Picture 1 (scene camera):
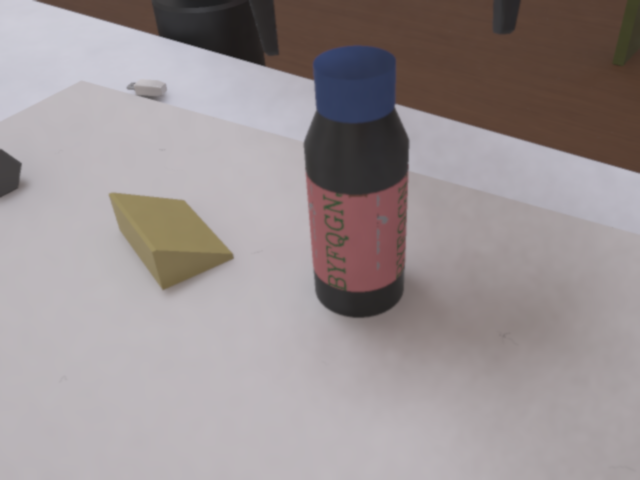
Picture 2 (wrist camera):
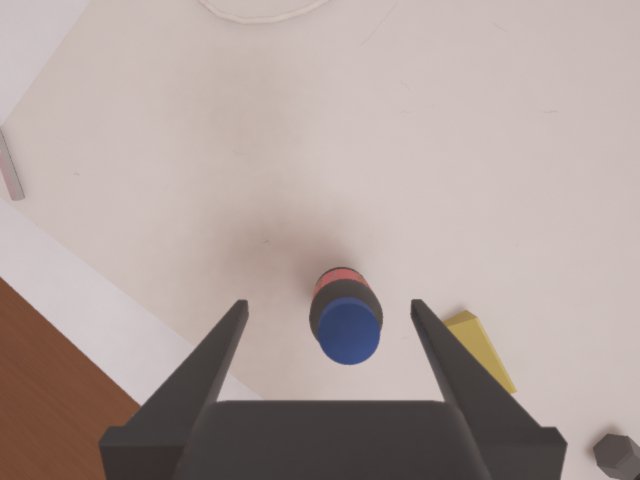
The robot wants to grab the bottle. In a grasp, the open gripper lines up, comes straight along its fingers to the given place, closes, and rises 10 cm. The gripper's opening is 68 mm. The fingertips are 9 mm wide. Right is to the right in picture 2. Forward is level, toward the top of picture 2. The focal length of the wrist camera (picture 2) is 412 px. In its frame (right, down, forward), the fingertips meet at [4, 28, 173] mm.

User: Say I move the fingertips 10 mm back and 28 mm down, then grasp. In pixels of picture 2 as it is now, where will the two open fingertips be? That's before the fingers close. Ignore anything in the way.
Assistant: [259, 317] and [398, 316]

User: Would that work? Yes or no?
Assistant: Yes

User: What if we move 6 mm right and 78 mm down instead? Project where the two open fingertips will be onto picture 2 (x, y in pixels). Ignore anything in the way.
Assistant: [283, 282] and [395, 281]

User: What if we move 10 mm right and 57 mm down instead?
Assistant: [286, 287] and [408, 286]

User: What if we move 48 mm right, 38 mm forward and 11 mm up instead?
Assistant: [365, 217] and [541, 215]

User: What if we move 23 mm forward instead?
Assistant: [248, 254] and [411, 253]

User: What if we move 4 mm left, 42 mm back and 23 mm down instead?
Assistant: [250, 384] and [391, 384]

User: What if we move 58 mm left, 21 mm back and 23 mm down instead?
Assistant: [138, 340] and [279, 340]

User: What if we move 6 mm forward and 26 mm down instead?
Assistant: [258, 284] and [399, 283]
